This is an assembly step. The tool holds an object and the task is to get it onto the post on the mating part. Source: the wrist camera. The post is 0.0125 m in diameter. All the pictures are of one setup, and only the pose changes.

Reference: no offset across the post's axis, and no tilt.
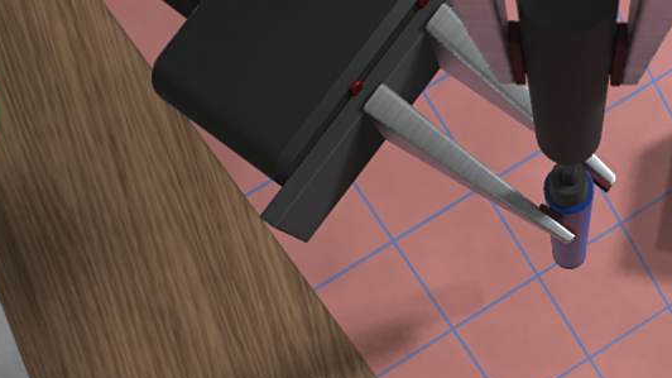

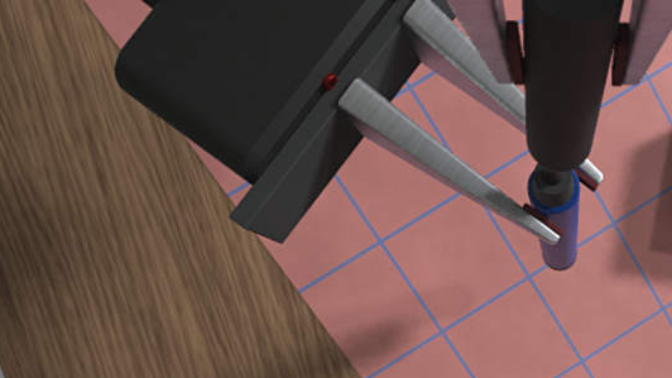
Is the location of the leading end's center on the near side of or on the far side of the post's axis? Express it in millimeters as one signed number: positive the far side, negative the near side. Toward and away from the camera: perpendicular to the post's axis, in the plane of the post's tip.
0.1
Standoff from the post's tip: 17.7 mm

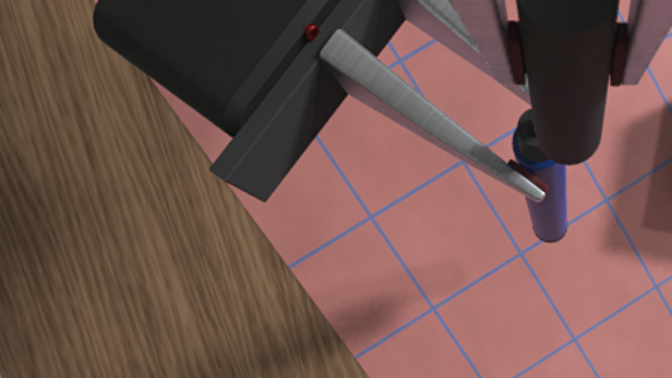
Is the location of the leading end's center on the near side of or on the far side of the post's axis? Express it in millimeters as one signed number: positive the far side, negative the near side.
-11.8
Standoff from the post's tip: 15.8 mm

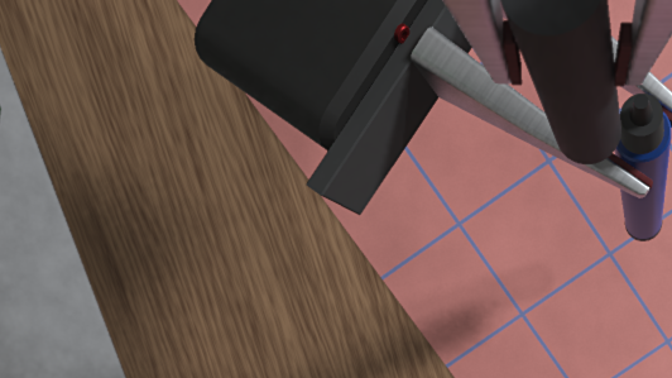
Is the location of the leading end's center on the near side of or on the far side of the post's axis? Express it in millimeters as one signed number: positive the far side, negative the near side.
-5.5
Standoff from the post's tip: 0.4 mm

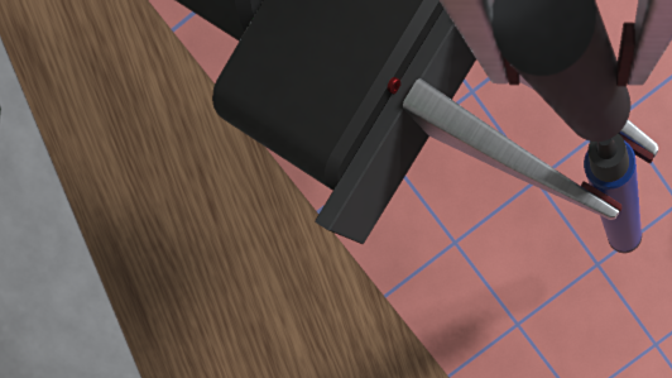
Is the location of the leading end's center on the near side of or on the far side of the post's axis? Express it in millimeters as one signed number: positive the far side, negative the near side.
-0.2
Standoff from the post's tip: 20.9 mm
